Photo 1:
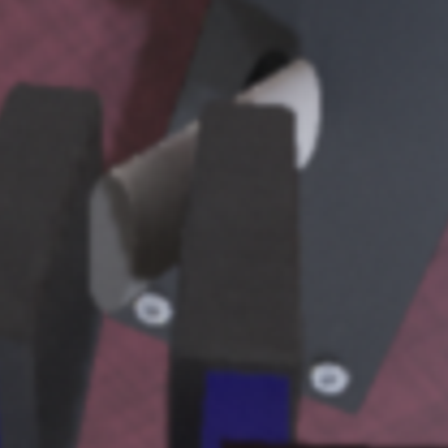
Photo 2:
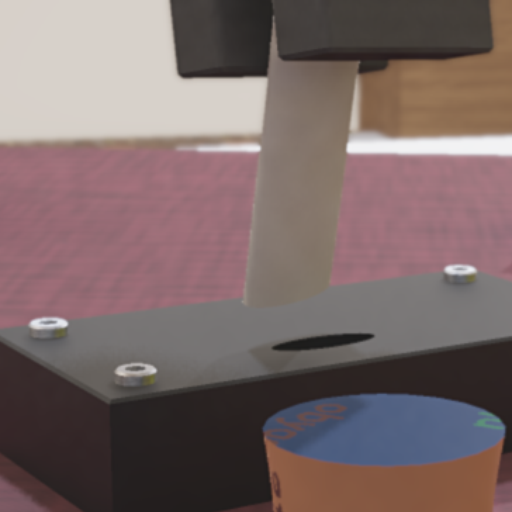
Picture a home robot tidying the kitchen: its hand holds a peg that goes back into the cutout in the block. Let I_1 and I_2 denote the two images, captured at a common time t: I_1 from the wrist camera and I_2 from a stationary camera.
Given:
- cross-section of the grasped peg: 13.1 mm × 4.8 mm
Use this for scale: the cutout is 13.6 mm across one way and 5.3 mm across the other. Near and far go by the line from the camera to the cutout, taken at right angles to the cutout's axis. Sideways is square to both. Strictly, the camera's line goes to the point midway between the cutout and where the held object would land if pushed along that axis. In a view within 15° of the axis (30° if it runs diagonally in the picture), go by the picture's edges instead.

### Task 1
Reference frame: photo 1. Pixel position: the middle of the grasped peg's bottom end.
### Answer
(297, 117)

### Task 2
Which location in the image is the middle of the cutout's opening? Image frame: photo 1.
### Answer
(262, 100)

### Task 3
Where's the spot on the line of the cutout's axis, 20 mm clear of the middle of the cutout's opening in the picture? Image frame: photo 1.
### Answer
(218, 178)

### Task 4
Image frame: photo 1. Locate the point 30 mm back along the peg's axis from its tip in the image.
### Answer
(155, 214)

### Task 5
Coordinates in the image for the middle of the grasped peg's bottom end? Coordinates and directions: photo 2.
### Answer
(287, 292)

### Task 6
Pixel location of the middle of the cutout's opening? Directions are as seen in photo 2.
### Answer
(323, 341)

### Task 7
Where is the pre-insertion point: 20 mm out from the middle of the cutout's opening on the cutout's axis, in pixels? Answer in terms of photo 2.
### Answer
(323, 171)

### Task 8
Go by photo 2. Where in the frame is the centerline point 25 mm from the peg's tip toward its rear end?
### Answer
(311, 91)

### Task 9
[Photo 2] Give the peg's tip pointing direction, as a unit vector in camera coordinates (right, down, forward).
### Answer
[-0.16, 0.88, 0.44]

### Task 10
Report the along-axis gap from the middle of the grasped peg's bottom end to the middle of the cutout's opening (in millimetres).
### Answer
5.2 mm

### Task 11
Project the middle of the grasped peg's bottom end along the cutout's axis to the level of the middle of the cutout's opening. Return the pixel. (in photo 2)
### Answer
(287, 335)

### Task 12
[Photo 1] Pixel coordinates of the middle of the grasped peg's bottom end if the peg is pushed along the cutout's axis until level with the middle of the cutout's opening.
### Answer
(306, 98)

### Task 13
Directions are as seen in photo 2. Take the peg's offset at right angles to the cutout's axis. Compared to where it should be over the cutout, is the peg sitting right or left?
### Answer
left

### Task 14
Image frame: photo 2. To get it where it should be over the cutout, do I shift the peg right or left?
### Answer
right

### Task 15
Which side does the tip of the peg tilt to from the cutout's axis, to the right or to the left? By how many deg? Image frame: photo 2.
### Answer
Left, 7 degrees

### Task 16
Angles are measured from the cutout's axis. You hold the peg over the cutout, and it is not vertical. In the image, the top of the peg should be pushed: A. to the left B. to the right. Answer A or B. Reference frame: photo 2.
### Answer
A

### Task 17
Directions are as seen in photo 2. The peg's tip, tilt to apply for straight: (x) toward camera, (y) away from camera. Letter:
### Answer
x

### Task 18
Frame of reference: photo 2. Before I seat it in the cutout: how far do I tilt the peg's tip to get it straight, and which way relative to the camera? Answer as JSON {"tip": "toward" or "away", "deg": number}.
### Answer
{"tip": "toward", "deg": 13}

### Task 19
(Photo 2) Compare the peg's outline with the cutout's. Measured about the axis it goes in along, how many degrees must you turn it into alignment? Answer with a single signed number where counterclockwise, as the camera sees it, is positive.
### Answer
-14 degrees

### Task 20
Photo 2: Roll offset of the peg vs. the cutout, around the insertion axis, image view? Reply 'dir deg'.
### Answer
ccw 14

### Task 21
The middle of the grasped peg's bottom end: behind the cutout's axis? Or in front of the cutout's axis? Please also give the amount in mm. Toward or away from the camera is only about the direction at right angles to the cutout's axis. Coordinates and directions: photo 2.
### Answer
Behind, 2.8 mm

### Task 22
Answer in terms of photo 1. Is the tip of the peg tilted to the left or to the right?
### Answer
The tip is tilted to the right.

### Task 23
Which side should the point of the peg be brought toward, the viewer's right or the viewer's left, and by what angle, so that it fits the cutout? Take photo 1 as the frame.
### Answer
The viewer's left, 14°

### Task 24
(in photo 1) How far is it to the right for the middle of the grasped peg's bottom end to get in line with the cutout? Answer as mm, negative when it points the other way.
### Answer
-4.3
